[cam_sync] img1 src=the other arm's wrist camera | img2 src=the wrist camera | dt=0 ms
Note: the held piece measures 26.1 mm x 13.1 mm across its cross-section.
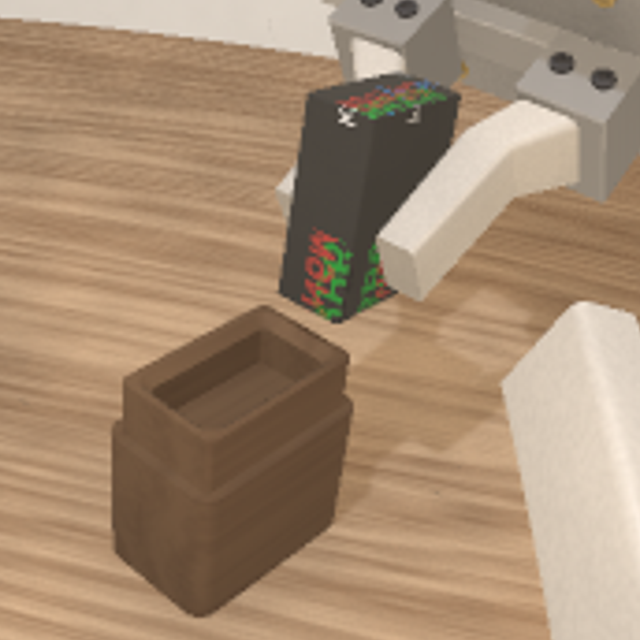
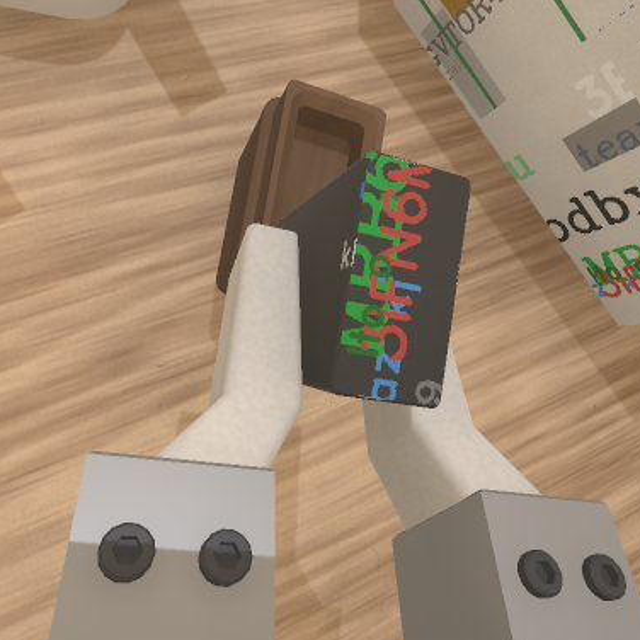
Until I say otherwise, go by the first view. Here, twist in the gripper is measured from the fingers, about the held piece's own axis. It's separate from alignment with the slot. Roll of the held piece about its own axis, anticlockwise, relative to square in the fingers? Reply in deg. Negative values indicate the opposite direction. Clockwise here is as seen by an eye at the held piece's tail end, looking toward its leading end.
0.0
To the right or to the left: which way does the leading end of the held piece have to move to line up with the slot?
left
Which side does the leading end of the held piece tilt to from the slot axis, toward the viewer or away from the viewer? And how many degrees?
toward, 4.6°
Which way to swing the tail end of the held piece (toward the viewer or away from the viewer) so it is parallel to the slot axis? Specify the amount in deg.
toward, 4.6°
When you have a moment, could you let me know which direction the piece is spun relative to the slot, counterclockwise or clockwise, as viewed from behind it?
Counterclockwise
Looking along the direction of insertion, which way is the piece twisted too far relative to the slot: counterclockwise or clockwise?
counterclockwise
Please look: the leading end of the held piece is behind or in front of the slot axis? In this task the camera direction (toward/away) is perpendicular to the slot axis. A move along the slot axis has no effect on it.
behind
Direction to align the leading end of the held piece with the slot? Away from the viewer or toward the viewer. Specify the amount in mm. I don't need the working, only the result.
toward, 19.0 mm
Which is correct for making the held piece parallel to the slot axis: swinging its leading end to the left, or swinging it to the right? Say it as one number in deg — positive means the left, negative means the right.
-2.2
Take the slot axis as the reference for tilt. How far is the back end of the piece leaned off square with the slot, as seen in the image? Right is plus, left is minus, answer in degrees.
2.2°
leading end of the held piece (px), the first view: (352, 287)
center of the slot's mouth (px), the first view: (239, 367)
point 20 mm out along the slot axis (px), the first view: (248, 260)
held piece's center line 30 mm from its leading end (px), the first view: (382, 122)
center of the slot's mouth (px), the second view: (325, 175)
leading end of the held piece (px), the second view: (304, 300)
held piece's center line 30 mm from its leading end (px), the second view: (383, 285)
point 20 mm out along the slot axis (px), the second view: (371, 127)
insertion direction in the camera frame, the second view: [-0.29, 0.09, 0.95]
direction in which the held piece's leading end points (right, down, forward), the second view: [-0.29, 0.01, 0.96]
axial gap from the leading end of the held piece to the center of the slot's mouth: 5.6 mm
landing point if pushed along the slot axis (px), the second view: (294, 305)
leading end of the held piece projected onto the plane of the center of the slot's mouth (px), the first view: (348, 314)
